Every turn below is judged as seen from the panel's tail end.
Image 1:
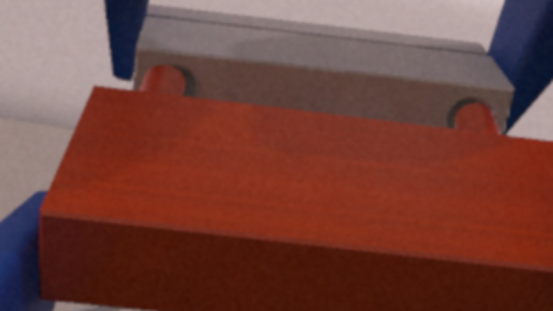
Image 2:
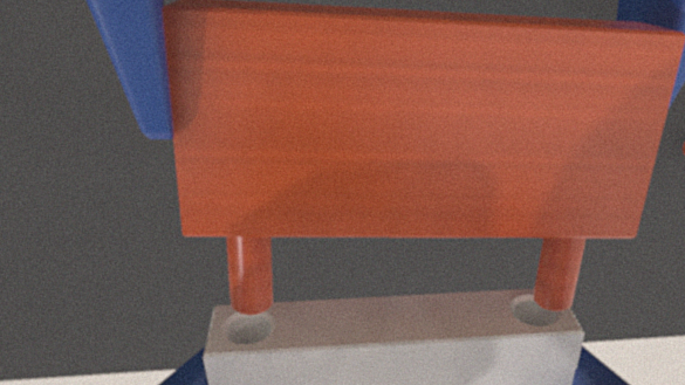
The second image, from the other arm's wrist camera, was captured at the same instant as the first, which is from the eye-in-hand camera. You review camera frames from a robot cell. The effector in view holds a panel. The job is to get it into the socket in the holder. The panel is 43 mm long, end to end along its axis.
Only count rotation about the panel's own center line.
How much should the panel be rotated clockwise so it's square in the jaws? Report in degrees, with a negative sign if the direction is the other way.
-9
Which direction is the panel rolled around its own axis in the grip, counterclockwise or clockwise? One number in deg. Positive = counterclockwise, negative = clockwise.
-9
